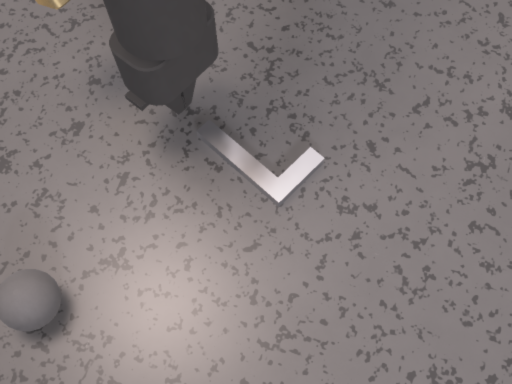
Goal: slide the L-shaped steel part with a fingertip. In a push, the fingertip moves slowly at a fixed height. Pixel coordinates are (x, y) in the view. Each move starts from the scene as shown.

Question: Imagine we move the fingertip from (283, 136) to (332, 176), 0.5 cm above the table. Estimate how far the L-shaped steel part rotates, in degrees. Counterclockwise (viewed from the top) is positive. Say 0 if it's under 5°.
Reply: -23

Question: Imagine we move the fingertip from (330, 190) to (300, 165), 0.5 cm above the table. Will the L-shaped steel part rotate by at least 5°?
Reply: Yes.

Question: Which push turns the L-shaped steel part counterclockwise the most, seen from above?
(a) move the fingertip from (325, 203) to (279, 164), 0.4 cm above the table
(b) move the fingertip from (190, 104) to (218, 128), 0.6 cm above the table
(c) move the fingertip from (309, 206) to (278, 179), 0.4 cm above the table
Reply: (a)

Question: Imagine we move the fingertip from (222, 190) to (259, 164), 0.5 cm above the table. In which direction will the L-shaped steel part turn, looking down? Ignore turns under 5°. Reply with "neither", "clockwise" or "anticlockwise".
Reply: neither

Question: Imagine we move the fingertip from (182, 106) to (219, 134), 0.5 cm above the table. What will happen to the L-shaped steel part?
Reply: It slides along with almost no turn.

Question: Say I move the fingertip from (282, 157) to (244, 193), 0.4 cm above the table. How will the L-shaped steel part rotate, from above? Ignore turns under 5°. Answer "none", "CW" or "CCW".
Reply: CW
